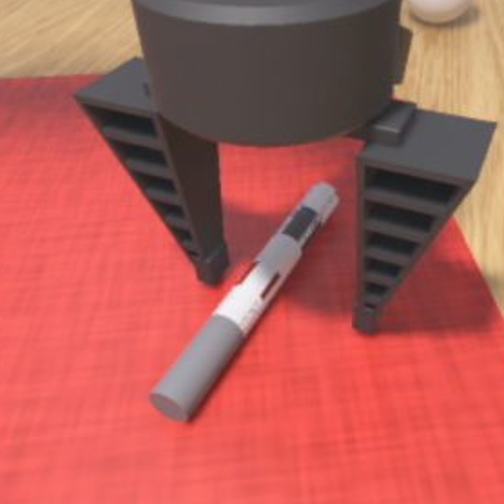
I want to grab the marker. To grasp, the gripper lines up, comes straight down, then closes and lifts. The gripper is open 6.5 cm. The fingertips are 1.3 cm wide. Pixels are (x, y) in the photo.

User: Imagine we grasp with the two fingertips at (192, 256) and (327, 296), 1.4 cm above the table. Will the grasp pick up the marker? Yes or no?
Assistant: No
